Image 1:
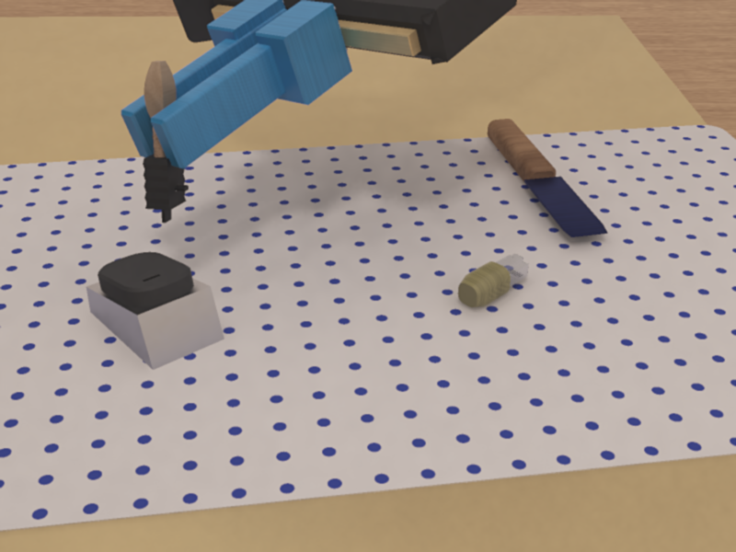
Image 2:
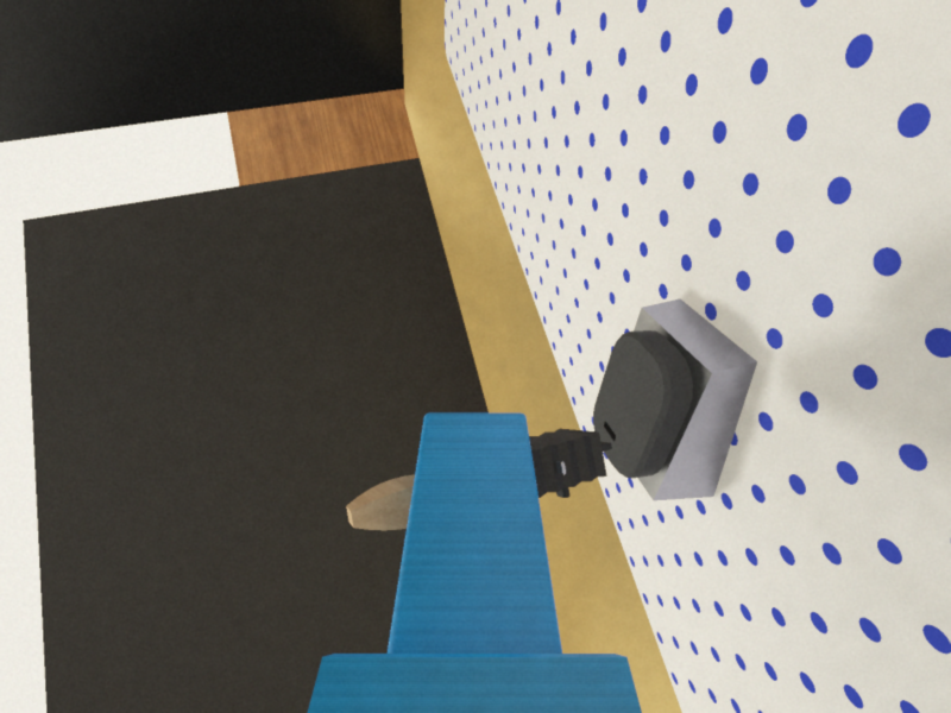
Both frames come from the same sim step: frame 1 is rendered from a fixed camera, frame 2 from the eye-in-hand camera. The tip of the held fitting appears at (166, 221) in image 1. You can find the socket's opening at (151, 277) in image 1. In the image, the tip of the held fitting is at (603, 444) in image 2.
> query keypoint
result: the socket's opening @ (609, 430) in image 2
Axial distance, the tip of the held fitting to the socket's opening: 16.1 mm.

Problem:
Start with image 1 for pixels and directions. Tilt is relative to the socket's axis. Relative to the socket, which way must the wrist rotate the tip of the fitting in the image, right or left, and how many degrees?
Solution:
Right, 8.6 degrees
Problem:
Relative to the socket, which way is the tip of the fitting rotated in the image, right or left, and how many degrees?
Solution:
Left, 8.6 degrees
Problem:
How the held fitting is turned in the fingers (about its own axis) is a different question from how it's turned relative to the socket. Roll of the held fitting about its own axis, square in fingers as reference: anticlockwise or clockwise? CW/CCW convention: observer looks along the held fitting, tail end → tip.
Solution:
Anticlockwise
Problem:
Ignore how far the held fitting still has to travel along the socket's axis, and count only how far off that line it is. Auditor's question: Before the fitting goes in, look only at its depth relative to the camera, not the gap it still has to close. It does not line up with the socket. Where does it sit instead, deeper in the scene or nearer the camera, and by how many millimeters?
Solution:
Deeper in the scene, 21.1 mm
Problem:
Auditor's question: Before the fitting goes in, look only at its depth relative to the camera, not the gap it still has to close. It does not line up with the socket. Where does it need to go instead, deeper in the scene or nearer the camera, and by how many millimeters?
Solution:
Nearer the camera, 21.1 mm
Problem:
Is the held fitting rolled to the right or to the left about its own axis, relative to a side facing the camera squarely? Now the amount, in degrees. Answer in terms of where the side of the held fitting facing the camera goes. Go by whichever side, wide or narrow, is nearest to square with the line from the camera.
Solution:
Hard to tell from this view: somewhere between 40.0° left and 11.0° left. I'd look again from closer, or from another side.
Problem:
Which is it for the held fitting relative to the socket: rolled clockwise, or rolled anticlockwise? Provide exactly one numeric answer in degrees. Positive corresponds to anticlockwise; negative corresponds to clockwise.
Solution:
38.4
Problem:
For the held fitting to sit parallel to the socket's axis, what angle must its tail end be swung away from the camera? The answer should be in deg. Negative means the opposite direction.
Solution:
-3.3
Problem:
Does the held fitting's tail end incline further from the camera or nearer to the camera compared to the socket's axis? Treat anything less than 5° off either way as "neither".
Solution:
neither
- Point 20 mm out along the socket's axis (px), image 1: (141, 232)
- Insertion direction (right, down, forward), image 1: [0.12, 0.92, 0.38]
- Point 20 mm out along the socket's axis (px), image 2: (552, 437)
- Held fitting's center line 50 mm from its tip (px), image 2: (426, 494)
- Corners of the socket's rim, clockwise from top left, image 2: (604, 420), (616, 436), (614, 441), (603, 425)
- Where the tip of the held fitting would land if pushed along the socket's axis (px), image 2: (655, 438)
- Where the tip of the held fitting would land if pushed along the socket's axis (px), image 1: (174, 255)
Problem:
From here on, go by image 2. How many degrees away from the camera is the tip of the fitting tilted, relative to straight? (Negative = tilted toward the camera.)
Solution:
5.9°
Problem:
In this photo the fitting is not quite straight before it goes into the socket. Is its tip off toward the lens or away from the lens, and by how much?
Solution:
Away from the lens, 5.9°
